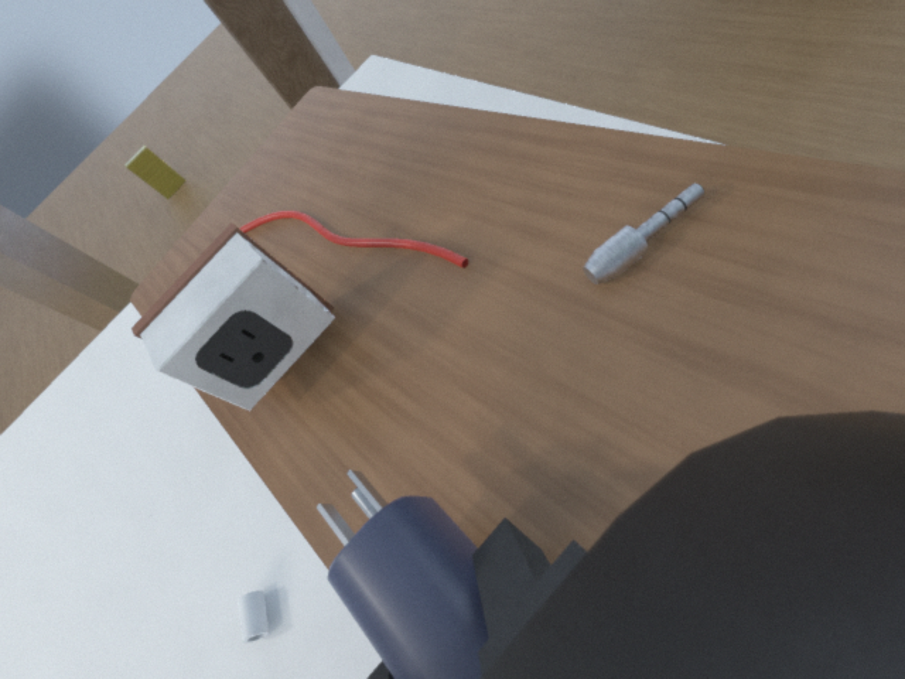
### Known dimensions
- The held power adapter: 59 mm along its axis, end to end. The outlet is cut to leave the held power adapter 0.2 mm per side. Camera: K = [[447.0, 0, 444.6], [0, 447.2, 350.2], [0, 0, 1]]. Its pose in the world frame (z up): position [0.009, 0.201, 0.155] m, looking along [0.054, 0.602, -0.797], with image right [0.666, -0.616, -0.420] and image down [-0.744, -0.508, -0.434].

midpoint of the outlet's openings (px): (247, 351)
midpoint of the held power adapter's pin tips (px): (347, 489)
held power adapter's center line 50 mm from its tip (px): (462, 634)
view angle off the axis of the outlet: 37°
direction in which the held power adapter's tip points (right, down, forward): [-0.67, -0.59, 0.45]
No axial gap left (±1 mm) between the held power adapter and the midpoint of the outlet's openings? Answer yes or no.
no
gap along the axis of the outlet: 85 mm
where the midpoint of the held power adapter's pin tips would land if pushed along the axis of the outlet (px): (248, 346)
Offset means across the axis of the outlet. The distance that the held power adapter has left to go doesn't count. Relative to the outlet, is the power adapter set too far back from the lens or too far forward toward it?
Too far forward toward the lens, 2 mm.
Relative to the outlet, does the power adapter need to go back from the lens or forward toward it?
Back from the lens, 2 mm.
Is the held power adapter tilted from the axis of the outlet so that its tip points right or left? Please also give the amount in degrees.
left, 3°
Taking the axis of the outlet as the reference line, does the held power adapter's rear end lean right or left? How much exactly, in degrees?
right, 3°
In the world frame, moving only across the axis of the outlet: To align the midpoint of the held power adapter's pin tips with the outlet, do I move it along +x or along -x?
-x
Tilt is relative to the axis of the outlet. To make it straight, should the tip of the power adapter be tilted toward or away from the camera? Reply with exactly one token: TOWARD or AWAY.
AWAY
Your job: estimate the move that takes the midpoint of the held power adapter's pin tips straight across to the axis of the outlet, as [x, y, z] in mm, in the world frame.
[-1.9, 0.0, -1.3]
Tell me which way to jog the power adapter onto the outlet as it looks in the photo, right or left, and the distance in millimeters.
Left, 1 millimeter
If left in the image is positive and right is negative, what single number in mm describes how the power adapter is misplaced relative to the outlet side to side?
-1 mm
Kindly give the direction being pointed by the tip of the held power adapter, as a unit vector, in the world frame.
[0.01, 0.98, 0.18]
